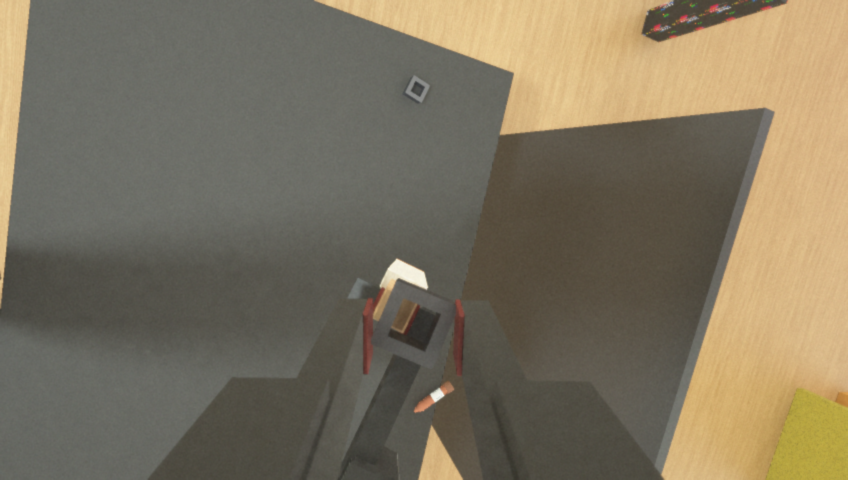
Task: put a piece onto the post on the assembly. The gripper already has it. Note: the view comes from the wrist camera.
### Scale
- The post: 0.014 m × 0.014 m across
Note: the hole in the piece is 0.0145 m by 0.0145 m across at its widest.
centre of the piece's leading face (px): [413, 317]
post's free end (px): [394, 310]
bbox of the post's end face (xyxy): [373, 289, 415, 331]
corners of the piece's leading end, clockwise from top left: [397, 277], [454, 301], [430, 358], [372, 334]
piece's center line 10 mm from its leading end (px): [414, 322]
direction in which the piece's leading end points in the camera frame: [-0.04, 0.01, 1.00]
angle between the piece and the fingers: 12.6 degrees
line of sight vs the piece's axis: 10.0 degrees
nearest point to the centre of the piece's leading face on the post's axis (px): [394, 311]
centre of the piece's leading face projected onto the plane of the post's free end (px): [413, 316]
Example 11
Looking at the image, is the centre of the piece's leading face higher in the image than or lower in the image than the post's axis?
lower
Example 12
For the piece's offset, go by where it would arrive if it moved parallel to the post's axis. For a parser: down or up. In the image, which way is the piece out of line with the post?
down
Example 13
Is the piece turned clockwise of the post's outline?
No.
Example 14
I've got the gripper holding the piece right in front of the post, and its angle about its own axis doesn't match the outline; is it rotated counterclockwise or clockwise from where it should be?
It's rotated 3.1° counterclockwise from where it should be.
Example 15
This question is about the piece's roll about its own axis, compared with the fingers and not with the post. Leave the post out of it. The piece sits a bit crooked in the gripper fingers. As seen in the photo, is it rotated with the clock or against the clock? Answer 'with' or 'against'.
with
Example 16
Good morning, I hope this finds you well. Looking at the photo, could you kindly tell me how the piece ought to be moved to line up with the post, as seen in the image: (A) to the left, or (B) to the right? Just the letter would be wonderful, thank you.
A
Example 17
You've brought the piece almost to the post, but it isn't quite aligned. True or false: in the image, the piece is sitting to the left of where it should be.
False
